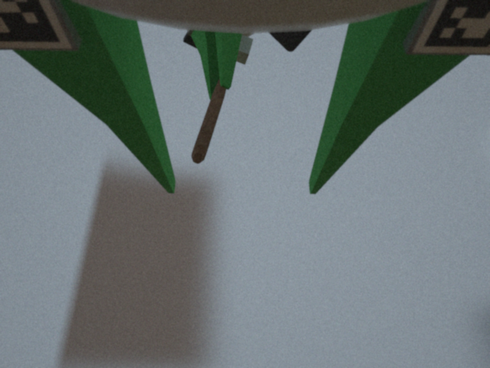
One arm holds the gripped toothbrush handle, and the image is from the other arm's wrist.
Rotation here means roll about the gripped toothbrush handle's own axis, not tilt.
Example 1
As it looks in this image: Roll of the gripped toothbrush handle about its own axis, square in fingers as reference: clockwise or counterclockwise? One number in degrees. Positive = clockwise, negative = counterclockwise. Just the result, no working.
-15
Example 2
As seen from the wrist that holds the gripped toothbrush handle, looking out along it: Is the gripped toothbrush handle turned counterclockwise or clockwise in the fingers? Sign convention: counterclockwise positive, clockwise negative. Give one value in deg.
-15
